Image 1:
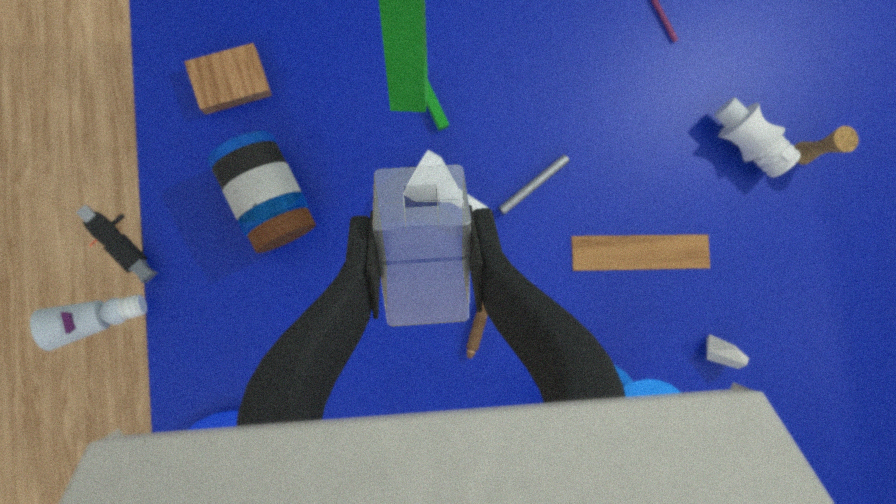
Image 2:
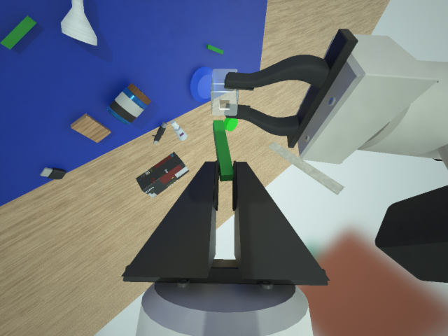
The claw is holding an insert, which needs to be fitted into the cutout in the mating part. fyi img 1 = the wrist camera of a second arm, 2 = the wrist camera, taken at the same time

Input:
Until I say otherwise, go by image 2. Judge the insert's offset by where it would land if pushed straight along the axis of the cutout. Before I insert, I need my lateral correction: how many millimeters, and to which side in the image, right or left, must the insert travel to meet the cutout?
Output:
4.7 mm, right

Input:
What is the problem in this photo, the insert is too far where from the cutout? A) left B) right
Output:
A

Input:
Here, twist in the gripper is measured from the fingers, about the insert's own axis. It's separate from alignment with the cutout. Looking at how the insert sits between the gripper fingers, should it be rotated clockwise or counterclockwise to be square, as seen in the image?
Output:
Counterclockwise

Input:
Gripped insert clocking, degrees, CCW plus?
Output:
-7°

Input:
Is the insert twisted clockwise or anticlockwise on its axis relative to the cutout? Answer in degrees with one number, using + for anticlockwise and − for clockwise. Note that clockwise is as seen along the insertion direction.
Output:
-7

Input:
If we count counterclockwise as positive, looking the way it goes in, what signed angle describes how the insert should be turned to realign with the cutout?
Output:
7°

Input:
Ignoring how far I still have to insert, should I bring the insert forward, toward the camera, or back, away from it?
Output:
I should bring it forward.

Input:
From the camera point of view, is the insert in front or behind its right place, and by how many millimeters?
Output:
Behind, 1.3 mm
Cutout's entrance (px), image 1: [420, 194]
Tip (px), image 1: [409, 99]
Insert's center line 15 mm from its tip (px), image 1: [405, 36]
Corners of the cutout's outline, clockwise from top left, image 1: [403, 184], [436, 182], [438, 204], [403, 206]
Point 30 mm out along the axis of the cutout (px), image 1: [412, 76]
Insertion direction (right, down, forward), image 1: [0.01, 0.69, 0.72]
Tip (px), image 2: [217, 124]
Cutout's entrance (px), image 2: [224, 104]
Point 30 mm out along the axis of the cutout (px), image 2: [223, 130]
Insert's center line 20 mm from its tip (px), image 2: [221, 144]
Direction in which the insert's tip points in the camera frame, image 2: [-0.14, -0.83, 0.53]
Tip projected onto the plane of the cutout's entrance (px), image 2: [218, 105]
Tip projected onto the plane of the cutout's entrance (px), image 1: [415, 182]
